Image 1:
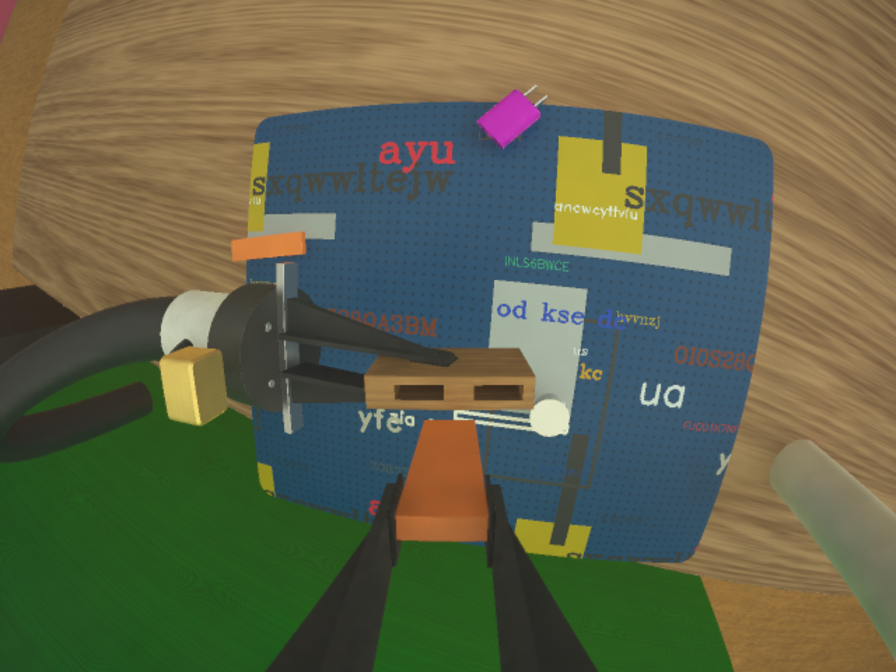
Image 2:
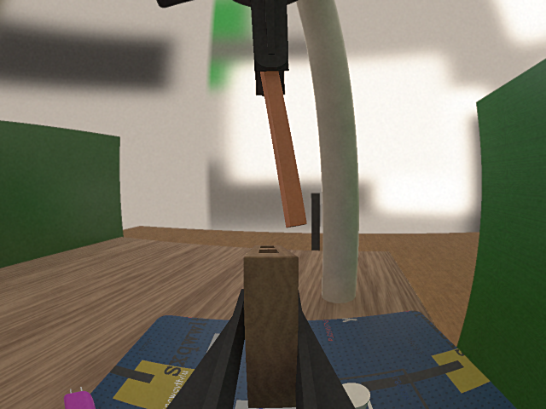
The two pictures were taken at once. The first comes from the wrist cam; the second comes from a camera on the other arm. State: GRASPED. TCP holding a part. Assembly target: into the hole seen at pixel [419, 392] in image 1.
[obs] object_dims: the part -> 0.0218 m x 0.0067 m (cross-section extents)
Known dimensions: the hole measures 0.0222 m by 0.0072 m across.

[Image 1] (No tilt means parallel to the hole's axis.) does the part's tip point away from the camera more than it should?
yes

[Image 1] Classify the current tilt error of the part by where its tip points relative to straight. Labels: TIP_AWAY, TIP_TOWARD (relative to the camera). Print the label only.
TIP_AWAY

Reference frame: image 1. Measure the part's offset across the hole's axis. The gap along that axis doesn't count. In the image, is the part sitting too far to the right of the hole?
Yes

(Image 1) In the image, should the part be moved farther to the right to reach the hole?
No

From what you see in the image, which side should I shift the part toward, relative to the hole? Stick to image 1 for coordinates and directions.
The left

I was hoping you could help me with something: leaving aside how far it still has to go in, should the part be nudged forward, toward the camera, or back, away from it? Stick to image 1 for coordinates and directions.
forward

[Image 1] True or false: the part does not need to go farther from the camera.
True
